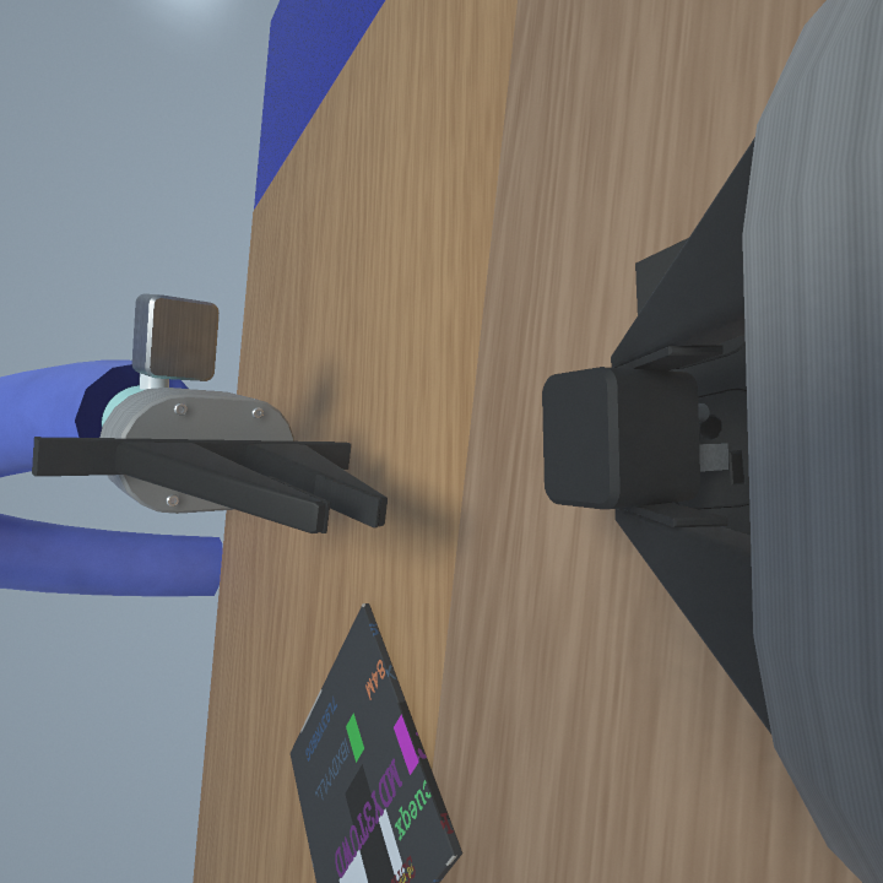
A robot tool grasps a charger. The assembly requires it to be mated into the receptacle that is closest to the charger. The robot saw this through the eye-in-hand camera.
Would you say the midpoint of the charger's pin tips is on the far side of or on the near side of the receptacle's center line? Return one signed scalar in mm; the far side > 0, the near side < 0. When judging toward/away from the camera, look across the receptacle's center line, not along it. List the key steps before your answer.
Tip at x=702, y=435, receptacle at x=711, y=450
Gap along the axis ≈ 2.4 mm
Pushed straight in, it lands at x=708, y=437
Its miss has a component of 5.5 px to the far side
Scale that way ≈ 3.54 px/mm
Offset = 5.5 / 3.54 = 1.6 mm
Final answer: 1.6
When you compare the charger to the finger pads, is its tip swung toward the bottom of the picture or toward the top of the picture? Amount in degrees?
0 degrees
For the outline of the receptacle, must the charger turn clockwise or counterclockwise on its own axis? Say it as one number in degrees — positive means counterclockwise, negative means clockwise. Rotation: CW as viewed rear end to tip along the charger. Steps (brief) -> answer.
Across its tip, its midline runs from x=702, y=403 to x=703, y=468
Matched to the receptacle, that would run from x=698, y=404 to x=707, y=468
So it's rolled about 8° clockwise
Final answer: 8
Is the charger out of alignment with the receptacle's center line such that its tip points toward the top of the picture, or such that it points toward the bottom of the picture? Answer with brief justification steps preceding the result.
Tip at x=702, y=435
30 mm back along its center line: x=619, y=437
If it were straight, that would be at x=622, y=419
The difference has a component of 18.6 px toward the bottom of the picture
At about 4.43 px/mm, that's 18.6 / 4.43 = 4.2 mm
Its rear end leans asin(4.2 / 30) = 8° that way, so its tip points toward the top of the picture
Final answer: up
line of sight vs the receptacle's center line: 34 degrees
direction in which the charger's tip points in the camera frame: [0.85, -0.01, 0.52]
